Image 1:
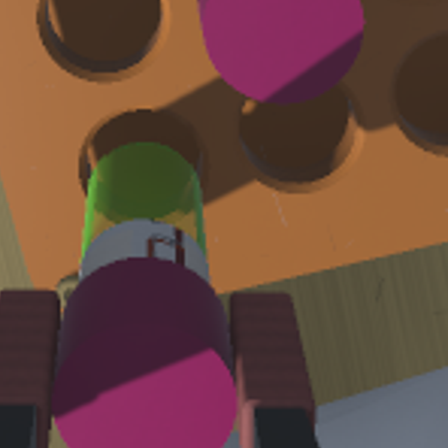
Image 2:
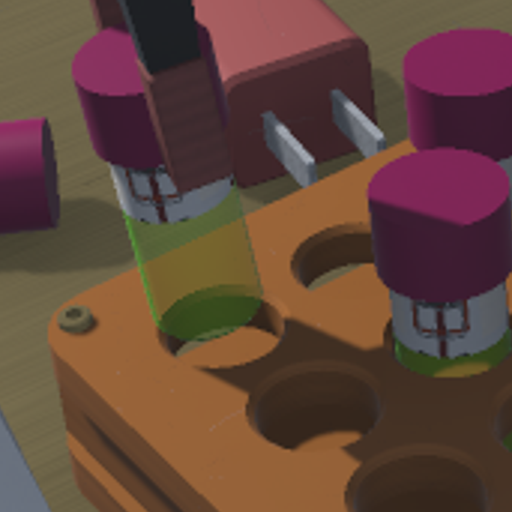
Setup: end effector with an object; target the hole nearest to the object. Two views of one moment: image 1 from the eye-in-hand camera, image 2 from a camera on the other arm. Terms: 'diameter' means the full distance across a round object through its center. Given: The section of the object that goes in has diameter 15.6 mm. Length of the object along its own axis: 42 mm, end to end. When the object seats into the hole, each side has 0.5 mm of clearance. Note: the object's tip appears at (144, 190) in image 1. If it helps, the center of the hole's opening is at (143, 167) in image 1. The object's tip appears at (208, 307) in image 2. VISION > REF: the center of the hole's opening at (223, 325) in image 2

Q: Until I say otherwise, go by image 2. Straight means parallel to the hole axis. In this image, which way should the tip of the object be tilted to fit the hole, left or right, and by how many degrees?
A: Left, 5.2 degrees
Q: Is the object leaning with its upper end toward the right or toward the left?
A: Its upper end is leaning toward the left.
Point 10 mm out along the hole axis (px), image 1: (143, 198)
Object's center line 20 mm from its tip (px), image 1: (144, 275)
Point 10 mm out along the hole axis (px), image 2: (215, 265)
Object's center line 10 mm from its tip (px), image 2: (193, 250)
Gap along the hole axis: 4 mm
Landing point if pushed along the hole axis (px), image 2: (212, 328)
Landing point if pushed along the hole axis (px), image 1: (144, 179)
